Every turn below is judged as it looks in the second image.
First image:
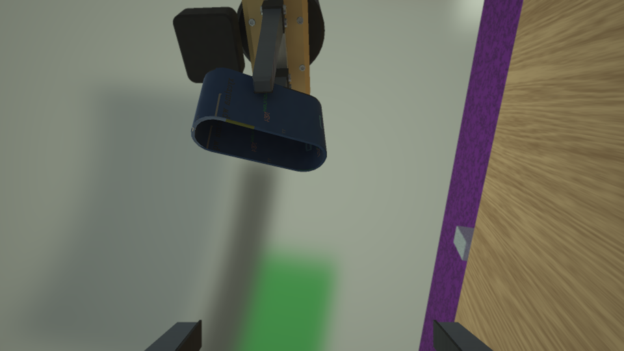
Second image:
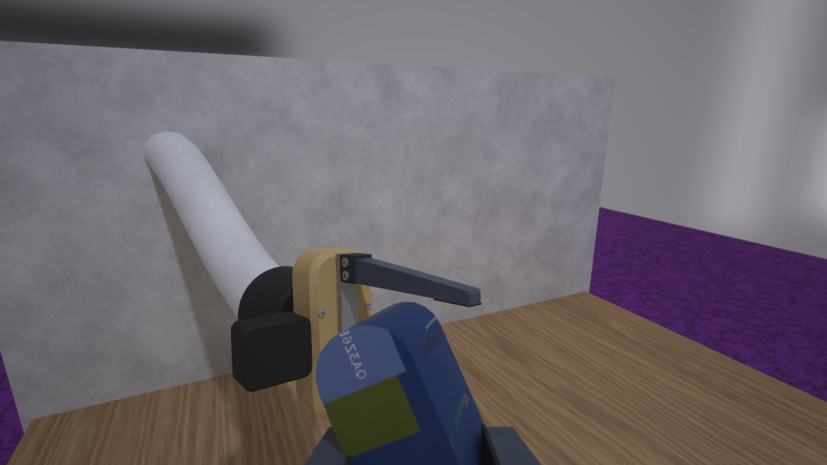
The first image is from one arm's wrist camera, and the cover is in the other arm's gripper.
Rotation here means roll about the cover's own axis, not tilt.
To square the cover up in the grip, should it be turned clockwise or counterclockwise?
Clockwise

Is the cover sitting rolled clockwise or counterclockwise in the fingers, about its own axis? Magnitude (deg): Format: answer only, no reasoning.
Counterclockwise, 25°

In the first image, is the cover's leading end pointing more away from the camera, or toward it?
Toward
